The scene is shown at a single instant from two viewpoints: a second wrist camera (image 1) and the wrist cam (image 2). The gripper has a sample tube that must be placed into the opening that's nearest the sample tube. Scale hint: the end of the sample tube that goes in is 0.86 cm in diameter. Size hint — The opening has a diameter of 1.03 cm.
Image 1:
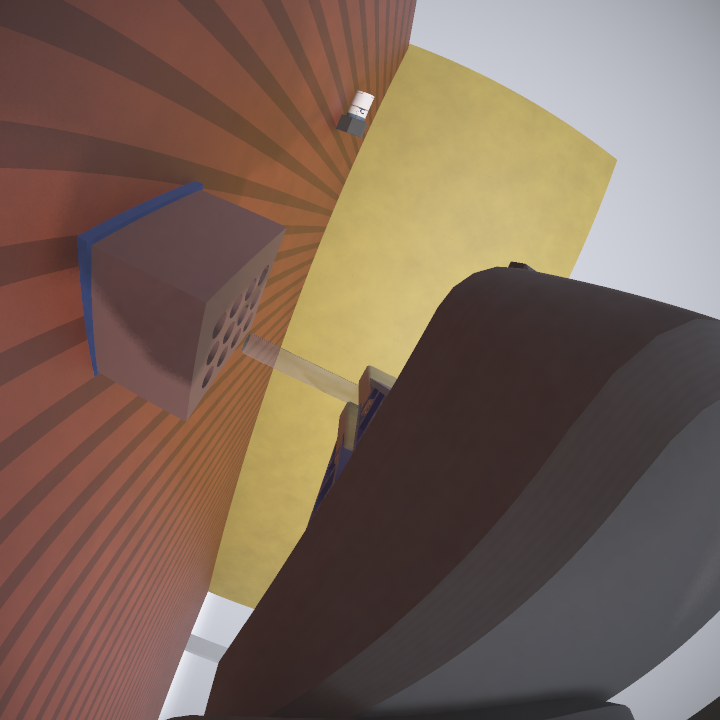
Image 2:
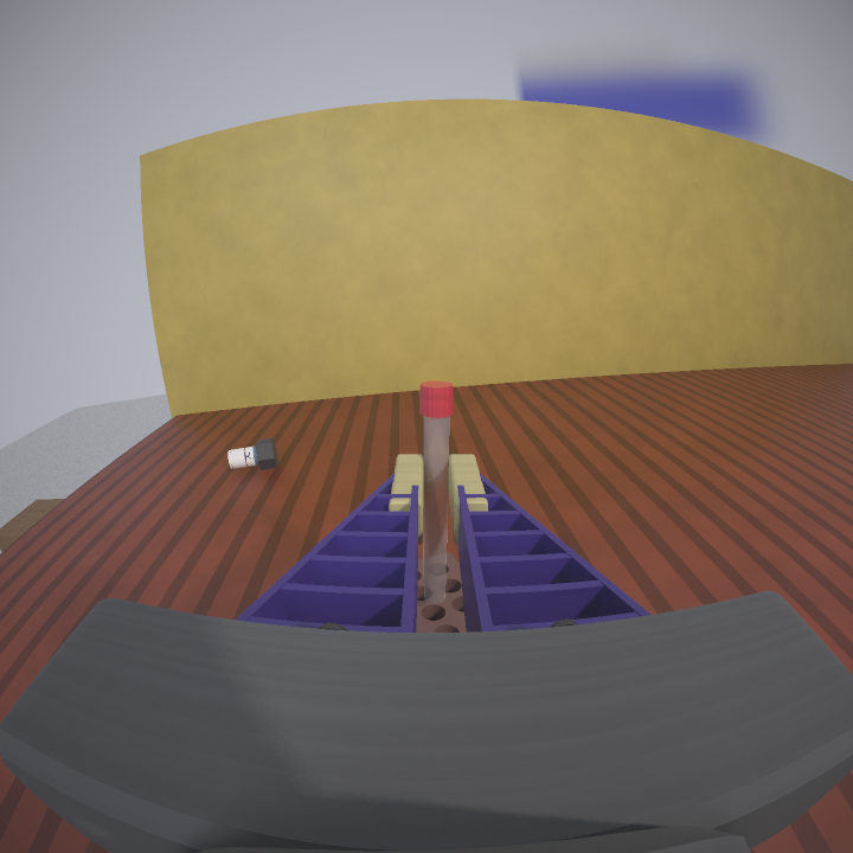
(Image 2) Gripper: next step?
It's lined up and straight, so push it straight in.
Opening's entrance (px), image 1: [228, 332]
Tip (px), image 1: [246, 342]
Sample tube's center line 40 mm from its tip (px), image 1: [335, 385]
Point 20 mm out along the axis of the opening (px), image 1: [272, 354]
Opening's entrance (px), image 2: [433, 612]
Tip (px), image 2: [434, 597]
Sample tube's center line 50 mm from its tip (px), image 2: [435, 487]
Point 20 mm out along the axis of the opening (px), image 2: [433, 574]
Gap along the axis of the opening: 8.2 mm
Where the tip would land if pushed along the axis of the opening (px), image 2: [434, 612]
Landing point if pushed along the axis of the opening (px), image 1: [228, 333]
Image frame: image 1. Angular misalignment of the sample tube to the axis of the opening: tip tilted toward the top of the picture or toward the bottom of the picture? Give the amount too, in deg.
0°
